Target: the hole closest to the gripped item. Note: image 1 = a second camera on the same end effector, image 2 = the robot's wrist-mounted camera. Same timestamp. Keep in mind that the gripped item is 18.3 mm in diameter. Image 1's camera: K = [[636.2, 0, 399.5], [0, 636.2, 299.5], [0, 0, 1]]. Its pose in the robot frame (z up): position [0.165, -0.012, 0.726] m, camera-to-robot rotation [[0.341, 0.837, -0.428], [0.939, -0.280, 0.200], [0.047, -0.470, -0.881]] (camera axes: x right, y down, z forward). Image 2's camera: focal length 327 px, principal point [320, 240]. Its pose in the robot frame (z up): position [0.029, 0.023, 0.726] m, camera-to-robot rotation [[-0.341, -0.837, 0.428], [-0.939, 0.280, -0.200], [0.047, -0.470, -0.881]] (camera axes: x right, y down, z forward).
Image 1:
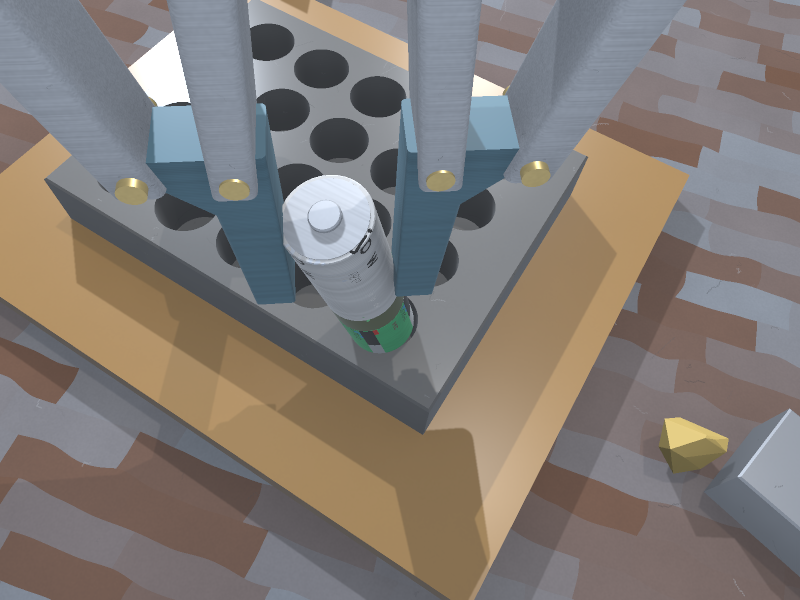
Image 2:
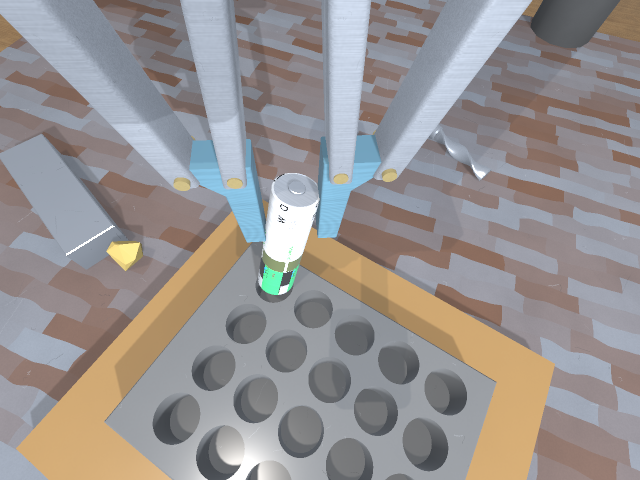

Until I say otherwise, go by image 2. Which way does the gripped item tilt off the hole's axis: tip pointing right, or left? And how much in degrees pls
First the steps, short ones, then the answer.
Tip at [275, 279]
50 mm back along its center line: [290, 216]
If it were straight, that would be at [266, 231]
The difference has a component of 26.9 px right
At about 2.59 px/mm, that's 26.9 / 2.59 = 10.4 mm
Its top leans asin(10.4 / 50) = 12° that way, so its tip points left
So: left, 12°

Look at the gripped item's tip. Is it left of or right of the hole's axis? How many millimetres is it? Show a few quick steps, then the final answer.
Tip at [275, 279], hole at [274, 284]
Gap along the axis ≈ 2.1 mm
Pushed straight in, it lands at [276, 280]
Its miss has a component of 2.3 px right
Scale that way ≈ 1.95 px/mm
Offset = 2.3 / 1.95 = 1.2 mm
So: right, 1.2 mm

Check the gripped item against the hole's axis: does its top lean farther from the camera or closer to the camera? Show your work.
Tip at [275, 279]
50 mm back along its center line: [290, 216]
If it were straight, that would be at [266, 231]
The difference has a component of 11.9 px farther from the camera
At about 2.21 px/mm, that's 11.9 / 2.21 = 5.4 mm
Its top leans asin(5.4 / 50) = 6° that way, so its tip points closer to the camera
So: farther

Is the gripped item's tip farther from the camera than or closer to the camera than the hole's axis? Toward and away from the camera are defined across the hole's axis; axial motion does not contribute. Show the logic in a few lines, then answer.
Image 2: tip at [275, 279], hole at [274, 284]
Image 1: tip at [381, 321], hole at [383, 318]
Let g be the gap along the axis, d the offset away from image 2's camera, and s the offset to the right in image 2
s ≈ 1.2 mm
In image 2 it looks 2.4 mm out along the axis: 0.36 g + 0.93 d - 0.01 s = 2.4
In image 1 it looks -1.0 mm out along the axis: 0.45 g - 0.86 d - 0.26 s = -1.0
Solving: g = 2.0 mm, d = 1.8 mm
So: farther
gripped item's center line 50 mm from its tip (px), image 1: [343, 250]
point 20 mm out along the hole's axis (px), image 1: [385, 283]
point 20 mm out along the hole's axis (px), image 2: [271, 269]
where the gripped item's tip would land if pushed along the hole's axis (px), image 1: [381, 325]
